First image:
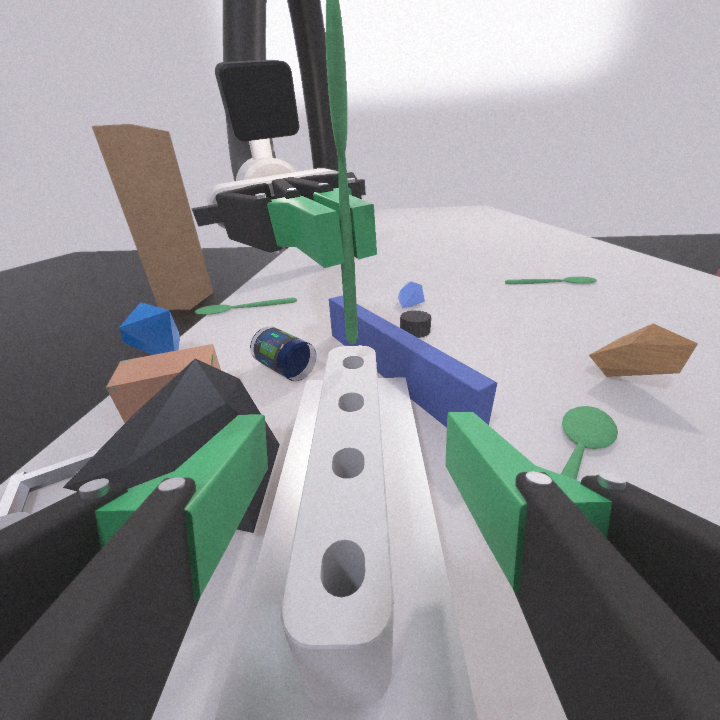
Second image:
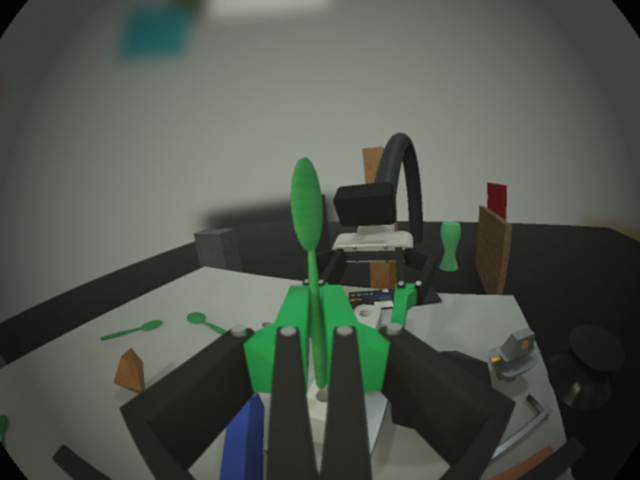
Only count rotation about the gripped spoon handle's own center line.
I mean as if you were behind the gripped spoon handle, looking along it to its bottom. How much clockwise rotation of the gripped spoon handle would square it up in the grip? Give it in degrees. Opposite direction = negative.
-25
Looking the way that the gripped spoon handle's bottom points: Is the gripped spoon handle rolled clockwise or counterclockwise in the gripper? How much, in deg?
25° clockwise
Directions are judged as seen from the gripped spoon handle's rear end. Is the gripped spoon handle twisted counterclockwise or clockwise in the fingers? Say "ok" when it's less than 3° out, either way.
Clockwise
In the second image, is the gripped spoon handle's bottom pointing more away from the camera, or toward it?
Away
